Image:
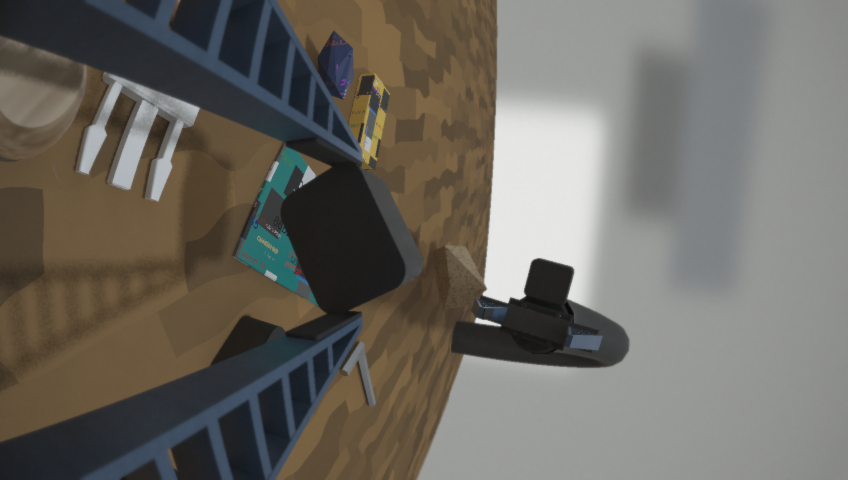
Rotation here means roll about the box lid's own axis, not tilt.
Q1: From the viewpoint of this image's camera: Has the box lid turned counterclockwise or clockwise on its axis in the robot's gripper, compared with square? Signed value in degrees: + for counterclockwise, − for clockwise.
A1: 26
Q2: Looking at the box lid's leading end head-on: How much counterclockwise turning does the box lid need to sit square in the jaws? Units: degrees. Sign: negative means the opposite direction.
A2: 26
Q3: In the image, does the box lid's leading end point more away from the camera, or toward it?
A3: Away
